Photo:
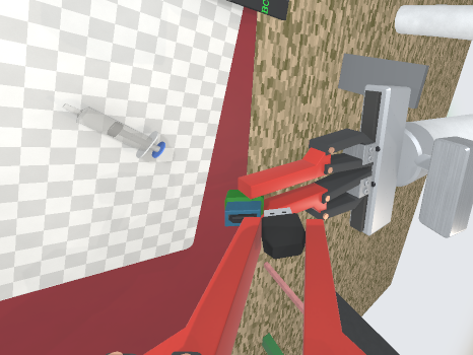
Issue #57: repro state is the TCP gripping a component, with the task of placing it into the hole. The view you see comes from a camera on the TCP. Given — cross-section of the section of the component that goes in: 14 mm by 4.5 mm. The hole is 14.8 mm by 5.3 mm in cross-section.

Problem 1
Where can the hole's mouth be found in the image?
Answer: (242, 218)
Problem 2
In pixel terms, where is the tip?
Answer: (276, 212)
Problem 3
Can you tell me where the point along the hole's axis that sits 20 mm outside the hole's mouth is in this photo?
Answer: (239, 243)
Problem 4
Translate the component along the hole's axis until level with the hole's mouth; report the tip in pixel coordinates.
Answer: (276, 209)
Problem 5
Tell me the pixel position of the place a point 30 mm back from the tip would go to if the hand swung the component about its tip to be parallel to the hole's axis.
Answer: (280, 251)
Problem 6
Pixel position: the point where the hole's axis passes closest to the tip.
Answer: (242, 221)
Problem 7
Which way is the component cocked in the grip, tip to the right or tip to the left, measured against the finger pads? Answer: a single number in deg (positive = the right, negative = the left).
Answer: -16
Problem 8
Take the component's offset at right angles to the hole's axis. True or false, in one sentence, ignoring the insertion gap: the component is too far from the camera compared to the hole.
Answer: False, it is not too far from the camera.
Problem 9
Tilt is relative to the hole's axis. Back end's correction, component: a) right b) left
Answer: b
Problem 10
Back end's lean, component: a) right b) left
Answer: a
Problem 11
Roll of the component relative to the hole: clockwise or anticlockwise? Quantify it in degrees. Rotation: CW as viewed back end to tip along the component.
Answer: Anticlockwise, 2 degrees
